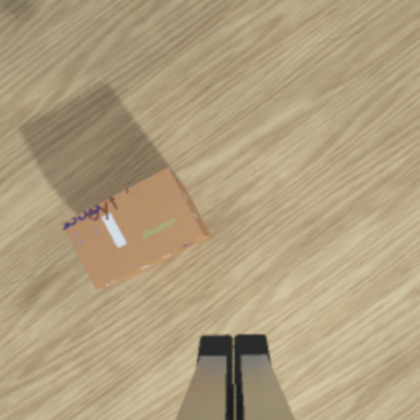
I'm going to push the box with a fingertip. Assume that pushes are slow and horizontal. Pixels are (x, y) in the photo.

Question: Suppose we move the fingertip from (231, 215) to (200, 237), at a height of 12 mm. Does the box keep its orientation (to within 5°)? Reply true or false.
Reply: false
